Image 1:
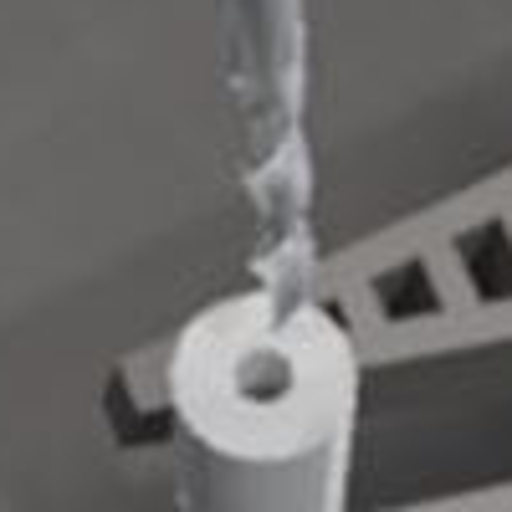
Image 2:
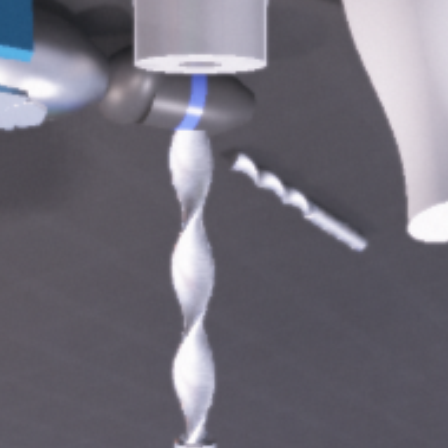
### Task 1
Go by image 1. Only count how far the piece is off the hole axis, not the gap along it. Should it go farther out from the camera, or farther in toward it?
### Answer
Farther in toward the camera, 1.6 mm.

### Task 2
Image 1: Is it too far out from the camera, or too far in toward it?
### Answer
Too far out from the camera, 1.6 mm.

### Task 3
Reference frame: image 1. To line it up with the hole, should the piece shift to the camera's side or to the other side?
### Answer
the camera's side

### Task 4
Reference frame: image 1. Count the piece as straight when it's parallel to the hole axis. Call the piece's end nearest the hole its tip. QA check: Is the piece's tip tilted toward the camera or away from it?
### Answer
The tip is tilted 2° away from the camera.

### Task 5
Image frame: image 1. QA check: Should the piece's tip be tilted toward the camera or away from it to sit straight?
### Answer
The tip should be tilted 2° toward the camera.

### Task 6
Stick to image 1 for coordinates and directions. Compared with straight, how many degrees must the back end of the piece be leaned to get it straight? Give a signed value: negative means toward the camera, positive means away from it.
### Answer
+2°

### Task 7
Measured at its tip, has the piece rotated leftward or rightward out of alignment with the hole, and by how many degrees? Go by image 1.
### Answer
Rightward, 4°

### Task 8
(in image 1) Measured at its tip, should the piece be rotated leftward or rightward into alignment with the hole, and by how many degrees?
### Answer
Leftward, 4°

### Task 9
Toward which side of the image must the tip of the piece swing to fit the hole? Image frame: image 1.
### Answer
Left

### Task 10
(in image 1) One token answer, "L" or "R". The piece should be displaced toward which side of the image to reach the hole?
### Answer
L

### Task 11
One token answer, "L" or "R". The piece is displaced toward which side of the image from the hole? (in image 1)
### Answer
R

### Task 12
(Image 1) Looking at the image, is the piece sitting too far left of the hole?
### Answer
No
